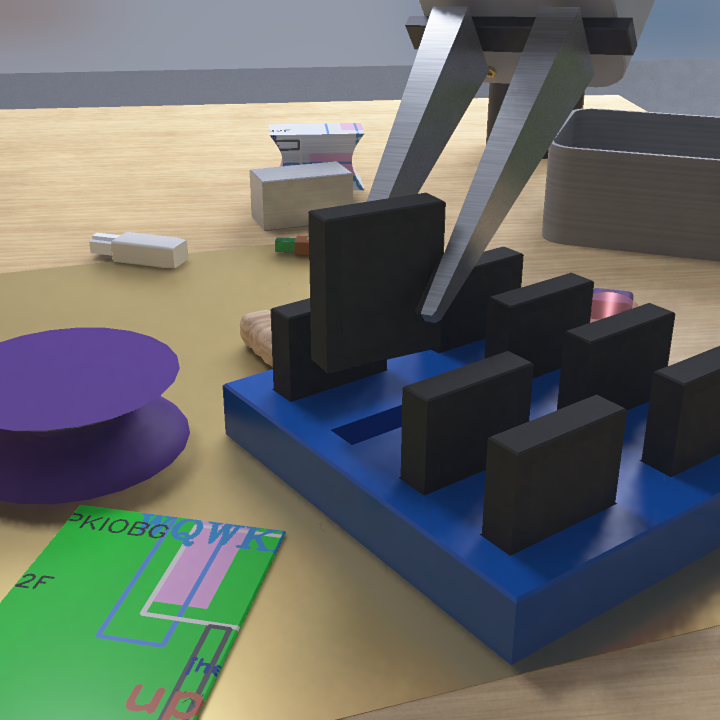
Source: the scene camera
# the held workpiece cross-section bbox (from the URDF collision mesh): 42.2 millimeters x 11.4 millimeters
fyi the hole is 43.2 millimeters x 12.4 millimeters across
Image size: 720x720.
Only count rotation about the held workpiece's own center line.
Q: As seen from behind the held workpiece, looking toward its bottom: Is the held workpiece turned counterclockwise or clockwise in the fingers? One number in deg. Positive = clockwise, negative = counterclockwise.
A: 31
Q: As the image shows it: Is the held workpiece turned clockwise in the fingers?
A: Yes
